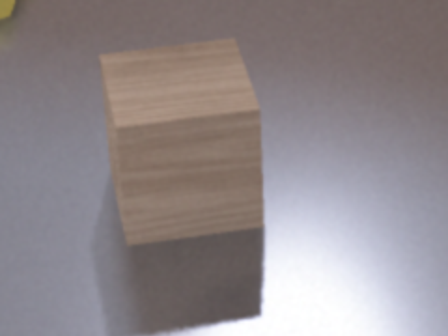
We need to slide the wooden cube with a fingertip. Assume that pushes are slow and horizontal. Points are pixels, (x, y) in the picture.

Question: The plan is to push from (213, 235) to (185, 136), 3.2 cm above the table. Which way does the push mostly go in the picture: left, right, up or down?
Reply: up

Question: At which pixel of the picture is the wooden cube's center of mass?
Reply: (181, 140)

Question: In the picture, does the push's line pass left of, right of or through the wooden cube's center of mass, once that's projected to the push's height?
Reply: Through it

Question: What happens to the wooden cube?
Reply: It slides along with almost no turn.
